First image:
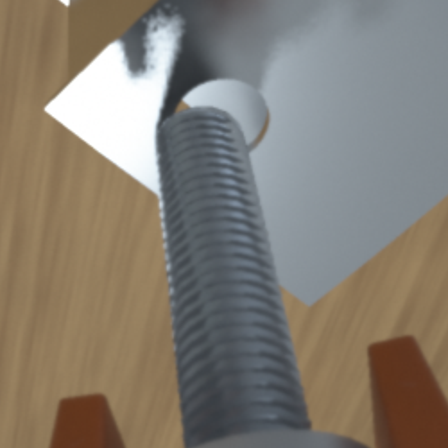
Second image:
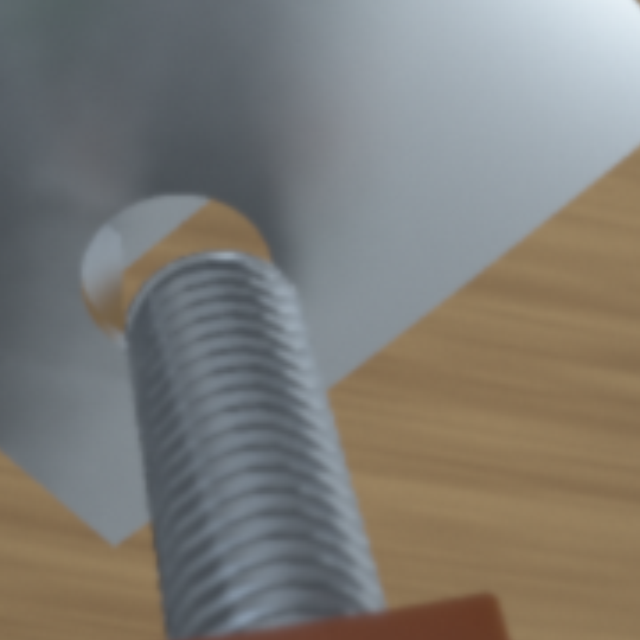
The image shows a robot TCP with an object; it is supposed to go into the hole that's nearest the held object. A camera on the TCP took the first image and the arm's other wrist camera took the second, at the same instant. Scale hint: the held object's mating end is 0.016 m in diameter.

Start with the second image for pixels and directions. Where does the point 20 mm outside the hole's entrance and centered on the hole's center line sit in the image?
(187, 410)
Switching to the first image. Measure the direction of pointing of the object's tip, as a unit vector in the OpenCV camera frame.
[-0.02, -0.47, 0.88]
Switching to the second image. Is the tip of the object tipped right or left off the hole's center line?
Left
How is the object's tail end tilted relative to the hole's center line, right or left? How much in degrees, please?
3 deg right
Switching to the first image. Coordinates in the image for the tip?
(199, 142)
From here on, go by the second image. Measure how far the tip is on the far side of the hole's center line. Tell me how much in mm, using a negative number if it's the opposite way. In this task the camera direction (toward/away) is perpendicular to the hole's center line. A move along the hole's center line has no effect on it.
+4.3
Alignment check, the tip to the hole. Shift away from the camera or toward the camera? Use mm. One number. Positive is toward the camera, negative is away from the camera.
+4.3
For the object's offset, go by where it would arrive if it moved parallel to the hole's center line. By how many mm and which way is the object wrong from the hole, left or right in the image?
2.8 mm right
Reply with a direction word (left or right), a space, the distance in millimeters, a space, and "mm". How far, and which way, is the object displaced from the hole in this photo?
right 2.8 mm
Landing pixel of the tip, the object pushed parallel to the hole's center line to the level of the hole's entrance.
(212, 318)
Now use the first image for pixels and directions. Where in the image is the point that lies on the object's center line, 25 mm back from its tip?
(215, 239)
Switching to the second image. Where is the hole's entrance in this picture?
(177, 279)
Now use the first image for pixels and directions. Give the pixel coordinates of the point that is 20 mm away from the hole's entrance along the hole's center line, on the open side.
(240, 190)
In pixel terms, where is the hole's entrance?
(221, 122)
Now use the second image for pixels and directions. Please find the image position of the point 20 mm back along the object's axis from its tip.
(242, 460)
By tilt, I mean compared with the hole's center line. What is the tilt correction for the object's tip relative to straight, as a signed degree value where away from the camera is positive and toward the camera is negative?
+2°
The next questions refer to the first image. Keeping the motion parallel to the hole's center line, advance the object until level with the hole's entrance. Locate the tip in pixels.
(198, 140)
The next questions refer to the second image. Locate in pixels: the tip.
(213, 322)
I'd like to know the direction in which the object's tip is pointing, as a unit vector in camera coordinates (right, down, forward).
[-0.03, -0.41, 0.91]
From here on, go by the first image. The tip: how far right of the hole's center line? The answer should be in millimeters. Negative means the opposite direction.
-4.6
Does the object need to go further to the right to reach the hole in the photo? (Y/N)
Y
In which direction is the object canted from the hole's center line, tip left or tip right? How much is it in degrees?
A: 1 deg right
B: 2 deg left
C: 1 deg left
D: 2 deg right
D
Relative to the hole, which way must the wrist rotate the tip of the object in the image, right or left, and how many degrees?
Left, 2 degrees
